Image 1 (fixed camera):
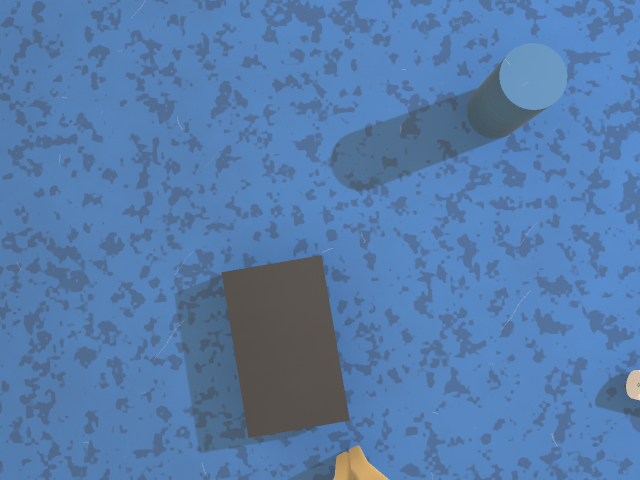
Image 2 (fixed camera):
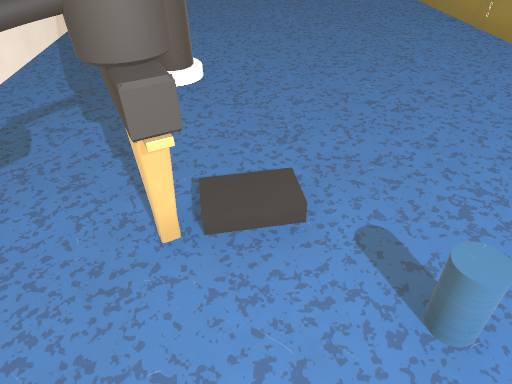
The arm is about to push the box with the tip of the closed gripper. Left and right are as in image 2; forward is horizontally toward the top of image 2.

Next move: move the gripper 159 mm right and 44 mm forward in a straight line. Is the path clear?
No
